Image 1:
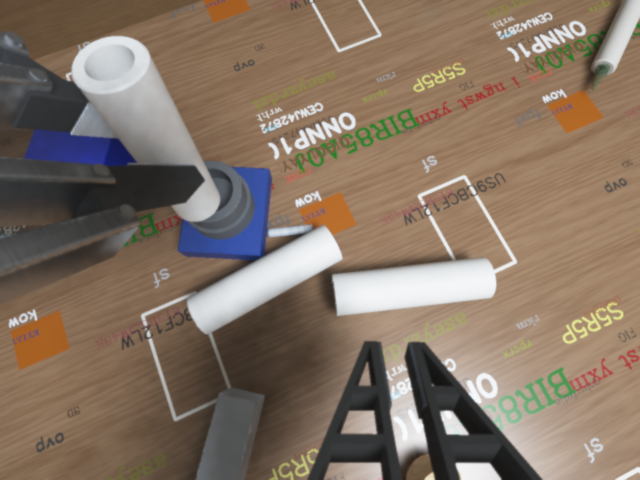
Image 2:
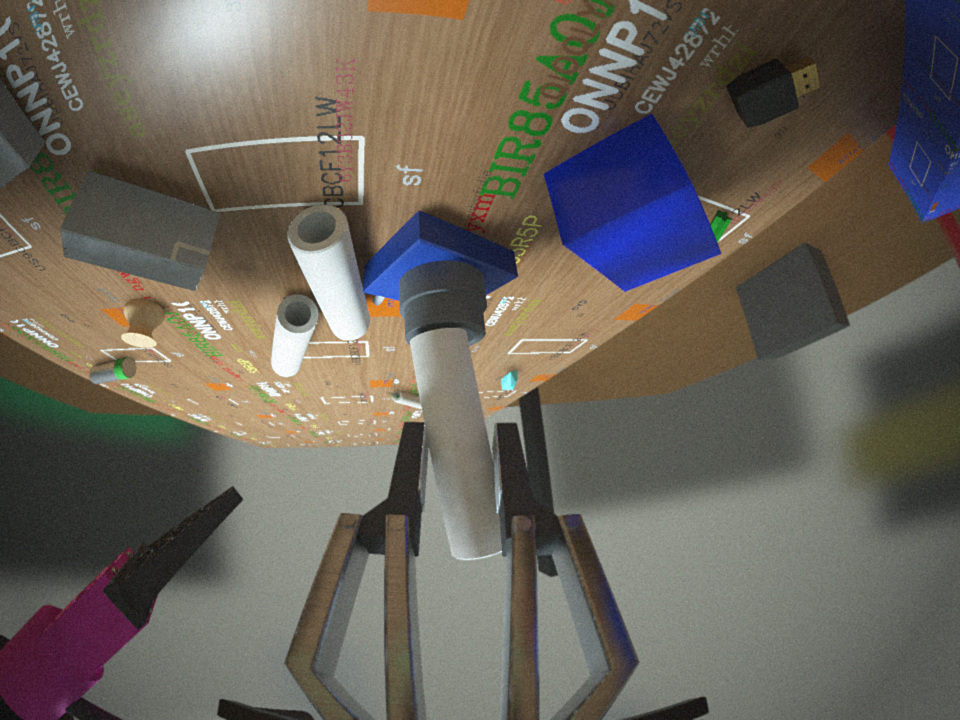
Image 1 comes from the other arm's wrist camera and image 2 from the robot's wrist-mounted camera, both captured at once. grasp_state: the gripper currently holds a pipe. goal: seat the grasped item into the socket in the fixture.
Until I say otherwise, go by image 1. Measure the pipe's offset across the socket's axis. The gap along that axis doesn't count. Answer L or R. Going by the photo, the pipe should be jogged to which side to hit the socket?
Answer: R
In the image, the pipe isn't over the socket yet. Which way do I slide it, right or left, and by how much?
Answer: Right, 4.7 mm
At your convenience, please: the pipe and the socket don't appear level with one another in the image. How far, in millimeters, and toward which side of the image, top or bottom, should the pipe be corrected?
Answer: Toward the top, 6.9 mm
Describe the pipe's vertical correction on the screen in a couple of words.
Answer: Move it up
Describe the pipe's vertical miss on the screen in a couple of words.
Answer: Too far down
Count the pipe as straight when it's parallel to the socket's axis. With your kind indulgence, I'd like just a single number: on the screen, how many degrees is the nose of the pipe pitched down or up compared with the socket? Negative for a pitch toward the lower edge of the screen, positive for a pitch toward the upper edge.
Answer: -7°
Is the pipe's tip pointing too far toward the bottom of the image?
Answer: Yes
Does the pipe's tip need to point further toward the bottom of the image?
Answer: No
